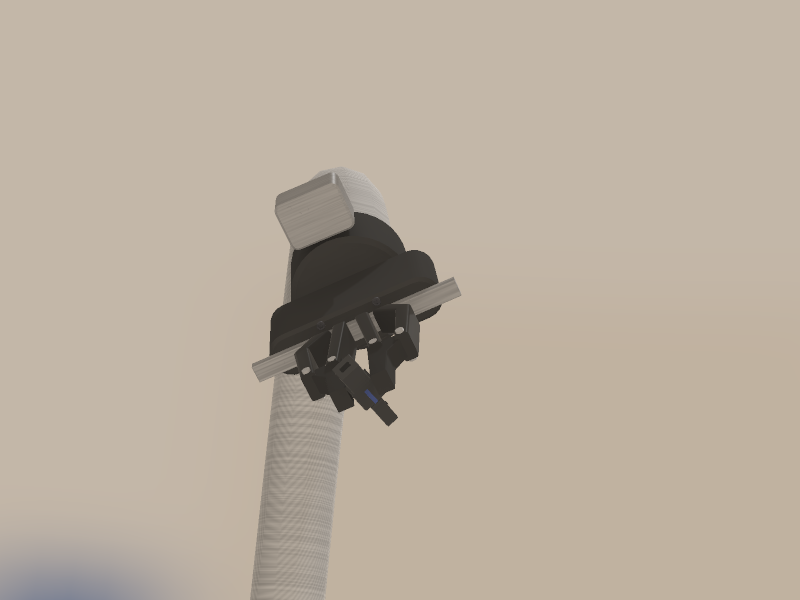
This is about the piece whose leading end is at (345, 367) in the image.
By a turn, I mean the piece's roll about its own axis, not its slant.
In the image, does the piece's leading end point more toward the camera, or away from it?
Toward
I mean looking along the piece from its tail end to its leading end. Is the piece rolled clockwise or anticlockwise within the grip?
Clockwise
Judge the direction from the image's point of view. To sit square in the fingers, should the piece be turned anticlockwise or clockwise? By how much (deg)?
22° clockwise
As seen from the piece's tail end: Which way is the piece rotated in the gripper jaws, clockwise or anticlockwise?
Clockwise
